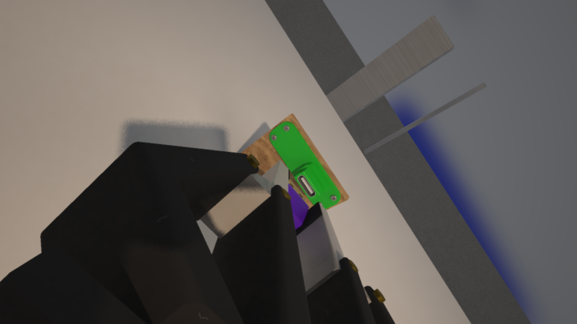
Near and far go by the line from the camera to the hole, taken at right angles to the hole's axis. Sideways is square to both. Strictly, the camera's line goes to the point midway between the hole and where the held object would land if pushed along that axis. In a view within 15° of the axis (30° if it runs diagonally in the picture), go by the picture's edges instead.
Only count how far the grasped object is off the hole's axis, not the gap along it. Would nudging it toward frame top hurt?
Yes
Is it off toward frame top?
Yes
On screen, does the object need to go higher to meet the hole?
No
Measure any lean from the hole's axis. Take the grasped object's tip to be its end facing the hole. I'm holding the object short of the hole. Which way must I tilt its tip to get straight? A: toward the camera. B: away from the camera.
A
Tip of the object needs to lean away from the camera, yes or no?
No
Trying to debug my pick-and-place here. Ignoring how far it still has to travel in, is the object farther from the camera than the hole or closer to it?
Closer
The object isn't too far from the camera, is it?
No, it isn't.
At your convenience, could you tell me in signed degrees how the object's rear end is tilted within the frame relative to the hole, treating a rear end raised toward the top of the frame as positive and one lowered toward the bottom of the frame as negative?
-8°
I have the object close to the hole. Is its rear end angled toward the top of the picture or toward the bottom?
Bottom
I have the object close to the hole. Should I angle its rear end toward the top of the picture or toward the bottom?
Top
